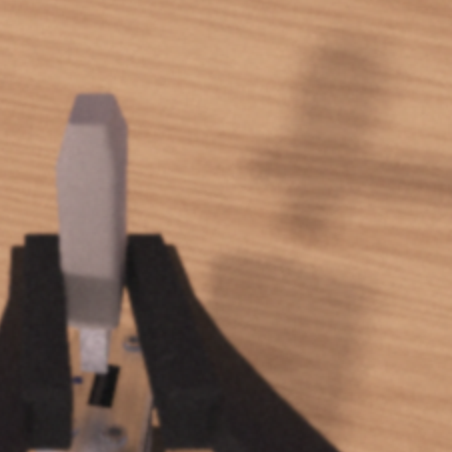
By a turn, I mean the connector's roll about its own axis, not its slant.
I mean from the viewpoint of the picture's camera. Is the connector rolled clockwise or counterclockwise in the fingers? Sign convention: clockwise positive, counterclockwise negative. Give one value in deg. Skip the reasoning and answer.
11
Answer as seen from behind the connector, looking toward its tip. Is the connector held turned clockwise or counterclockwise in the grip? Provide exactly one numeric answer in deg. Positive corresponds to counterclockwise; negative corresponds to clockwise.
-11
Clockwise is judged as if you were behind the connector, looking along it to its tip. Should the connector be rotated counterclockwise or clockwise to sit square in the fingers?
counterclockwise
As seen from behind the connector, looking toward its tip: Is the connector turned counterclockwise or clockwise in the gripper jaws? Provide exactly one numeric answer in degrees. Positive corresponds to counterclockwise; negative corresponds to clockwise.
-11
